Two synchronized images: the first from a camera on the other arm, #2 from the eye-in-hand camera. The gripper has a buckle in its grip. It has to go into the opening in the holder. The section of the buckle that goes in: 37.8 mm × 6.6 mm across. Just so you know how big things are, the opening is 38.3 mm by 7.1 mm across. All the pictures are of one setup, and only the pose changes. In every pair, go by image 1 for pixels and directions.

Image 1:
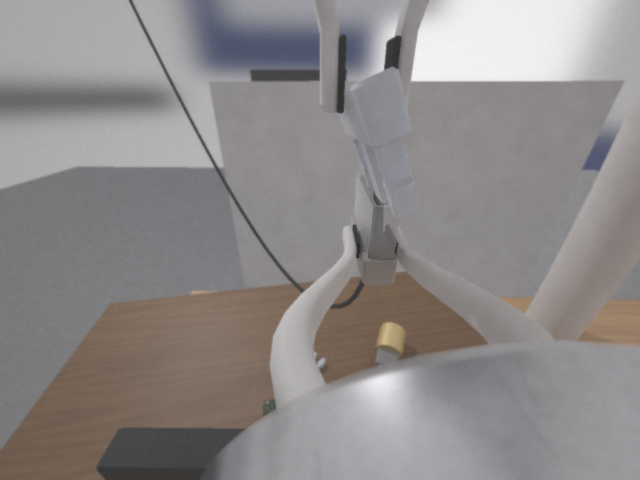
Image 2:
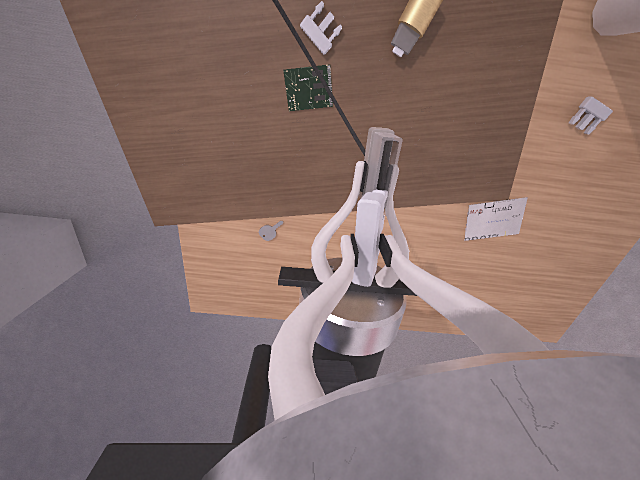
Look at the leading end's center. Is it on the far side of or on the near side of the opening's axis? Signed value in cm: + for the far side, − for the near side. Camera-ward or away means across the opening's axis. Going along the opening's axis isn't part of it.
-2.13
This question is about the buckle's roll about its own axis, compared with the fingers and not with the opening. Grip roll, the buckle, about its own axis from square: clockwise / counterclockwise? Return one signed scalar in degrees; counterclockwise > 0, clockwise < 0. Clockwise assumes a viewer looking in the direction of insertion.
-0.6
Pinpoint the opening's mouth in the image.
(375, 187)

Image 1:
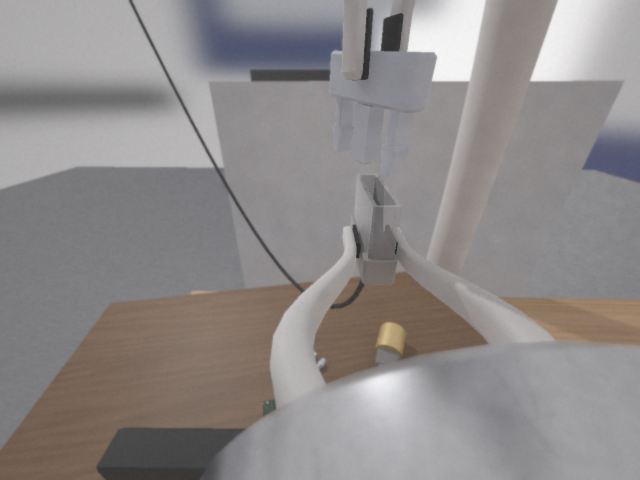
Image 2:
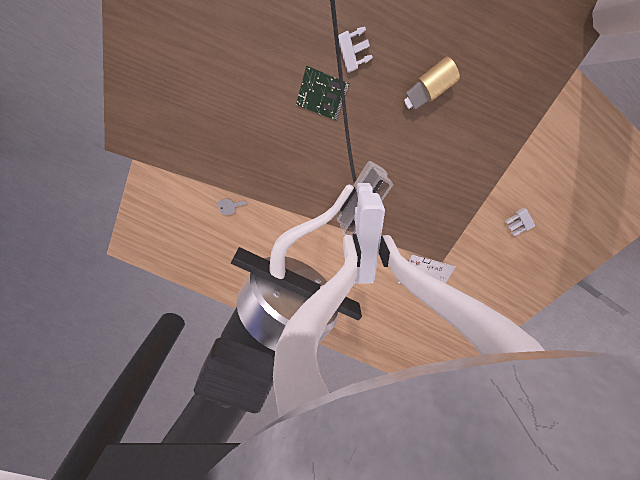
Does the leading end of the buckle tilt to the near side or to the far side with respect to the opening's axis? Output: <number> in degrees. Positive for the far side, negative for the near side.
5.8
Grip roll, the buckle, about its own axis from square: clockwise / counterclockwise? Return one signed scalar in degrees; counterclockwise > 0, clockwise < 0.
0.7
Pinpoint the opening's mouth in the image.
(375, 187)

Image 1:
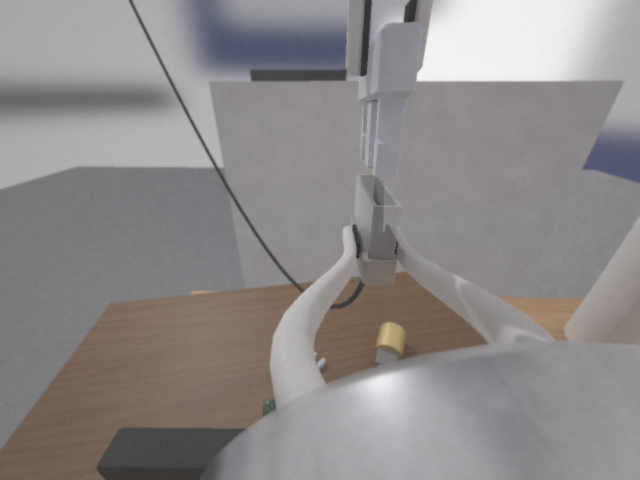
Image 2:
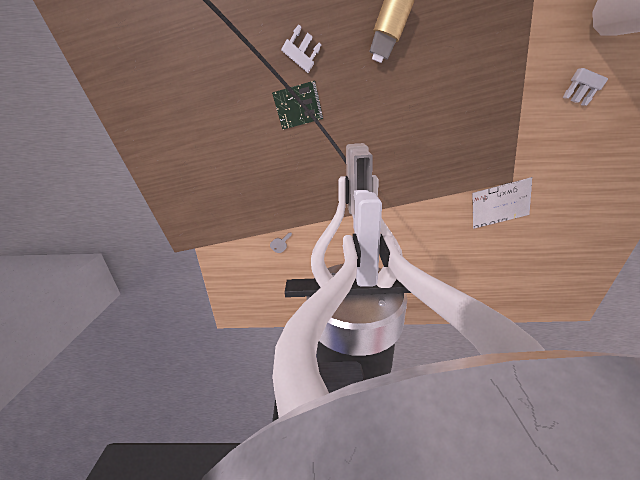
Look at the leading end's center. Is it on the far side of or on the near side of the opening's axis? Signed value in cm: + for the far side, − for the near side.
-1.28
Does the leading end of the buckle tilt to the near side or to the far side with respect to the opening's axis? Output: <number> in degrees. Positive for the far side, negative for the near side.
-3.7
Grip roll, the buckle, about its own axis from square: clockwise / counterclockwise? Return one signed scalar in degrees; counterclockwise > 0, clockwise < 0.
2.6
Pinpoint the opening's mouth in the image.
(375, 187)

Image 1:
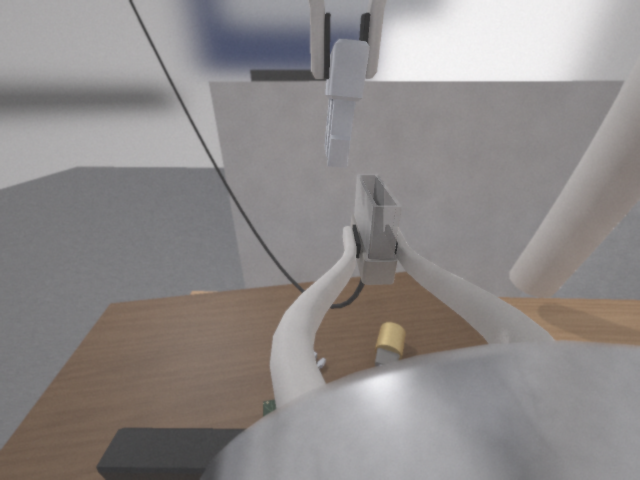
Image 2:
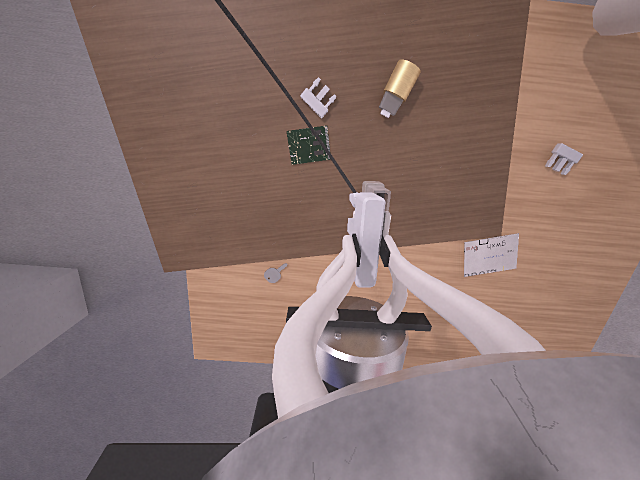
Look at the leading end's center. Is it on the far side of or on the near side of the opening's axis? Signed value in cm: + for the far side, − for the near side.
0.05
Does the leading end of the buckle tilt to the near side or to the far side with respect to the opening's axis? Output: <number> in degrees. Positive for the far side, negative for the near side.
-1.2
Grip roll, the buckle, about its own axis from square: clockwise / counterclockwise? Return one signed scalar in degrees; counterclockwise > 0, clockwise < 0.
-1.8
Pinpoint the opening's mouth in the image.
(375, 187)
